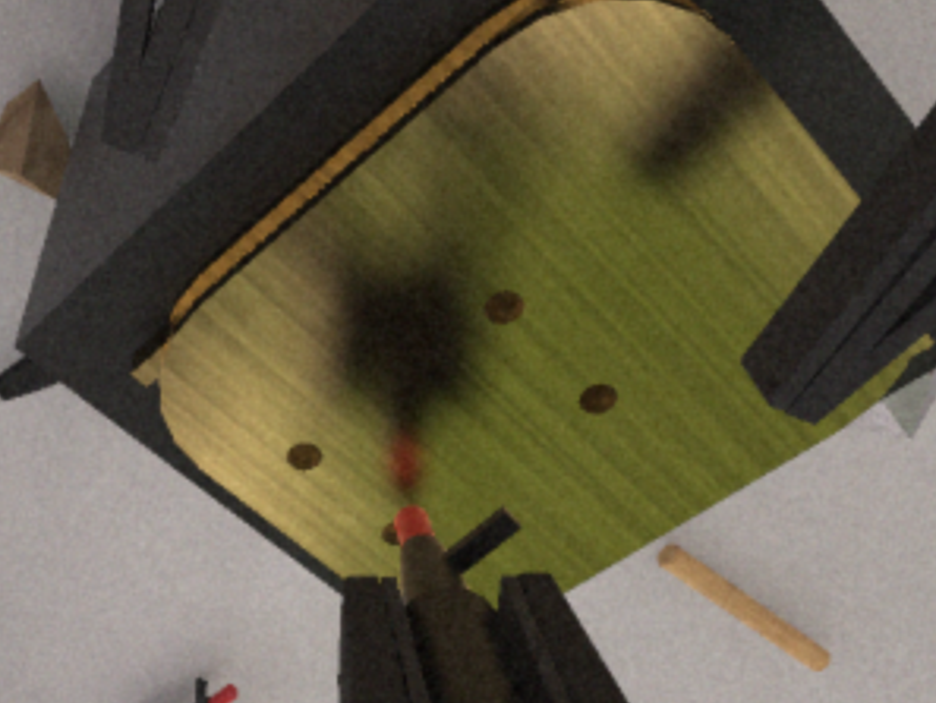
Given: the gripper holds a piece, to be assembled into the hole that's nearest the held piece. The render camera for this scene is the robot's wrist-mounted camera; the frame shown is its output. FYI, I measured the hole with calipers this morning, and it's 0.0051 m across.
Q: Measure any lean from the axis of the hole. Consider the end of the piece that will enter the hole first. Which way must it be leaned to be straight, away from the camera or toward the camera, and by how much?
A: Toward the camera, 9°
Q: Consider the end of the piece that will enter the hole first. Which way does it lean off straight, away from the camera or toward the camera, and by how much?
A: Away from the camera, 9°
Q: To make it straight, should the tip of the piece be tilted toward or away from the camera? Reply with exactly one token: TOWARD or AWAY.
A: TOWARD
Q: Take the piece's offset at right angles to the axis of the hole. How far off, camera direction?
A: 5.3 mm too close to the camera.
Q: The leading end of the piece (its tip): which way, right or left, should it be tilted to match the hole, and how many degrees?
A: Right, 4°
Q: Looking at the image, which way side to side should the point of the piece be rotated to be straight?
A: Right
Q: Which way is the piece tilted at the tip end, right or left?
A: Left
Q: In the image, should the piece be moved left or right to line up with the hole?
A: Left
